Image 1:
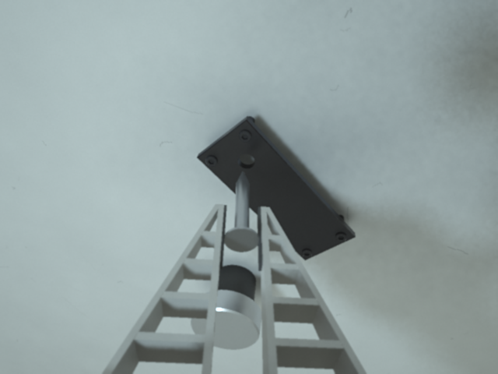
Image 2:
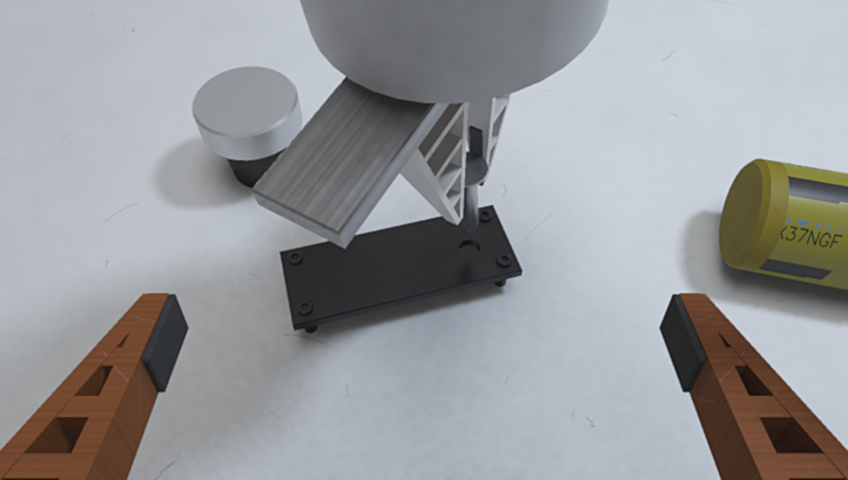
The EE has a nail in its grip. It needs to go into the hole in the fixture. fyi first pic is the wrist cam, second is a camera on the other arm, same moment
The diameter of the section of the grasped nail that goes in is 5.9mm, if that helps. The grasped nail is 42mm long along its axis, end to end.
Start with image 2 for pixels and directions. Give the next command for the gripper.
Tilt the nail's back end 5° right and 7° to the far side, pivoting on its tip. Then push it straight in.
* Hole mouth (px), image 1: (246, 161)
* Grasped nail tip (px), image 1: (243, 172)
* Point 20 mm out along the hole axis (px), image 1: (239, 186)
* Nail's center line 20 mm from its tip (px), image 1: (242, 201)
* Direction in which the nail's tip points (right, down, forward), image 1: [0.00, -0.64, 0.77]
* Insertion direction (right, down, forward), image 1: [0.15, -0.59, 0.79]
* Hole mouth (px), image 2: (469, 248)
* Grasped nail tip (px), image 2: (471, 234)
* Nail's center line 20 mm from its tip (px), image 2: (469, 205)
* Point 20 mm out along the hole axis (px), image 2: (473, 216)
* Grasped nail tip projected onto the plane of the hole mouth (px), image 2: (469, 248)
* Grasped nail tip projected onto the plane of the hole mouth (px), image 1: (246, 161)
